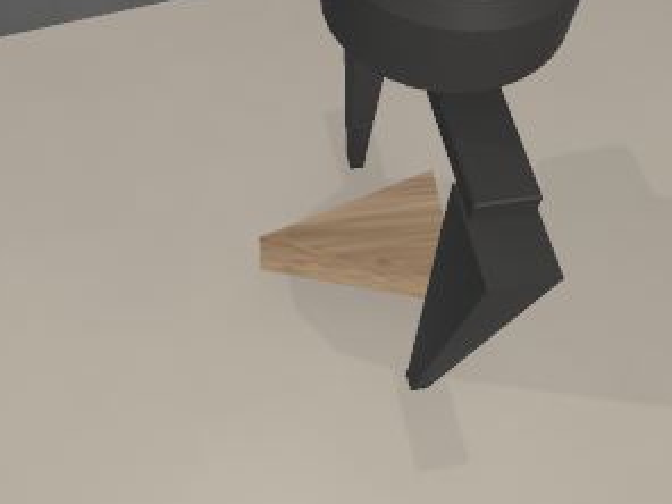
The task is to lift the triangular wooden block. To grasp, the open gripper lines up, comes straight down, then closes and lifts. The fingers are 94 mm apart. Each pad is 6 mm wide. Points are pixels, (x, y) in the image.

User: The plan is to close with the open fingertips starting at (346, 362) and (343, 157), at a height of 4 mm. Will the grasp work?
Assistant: Yes.
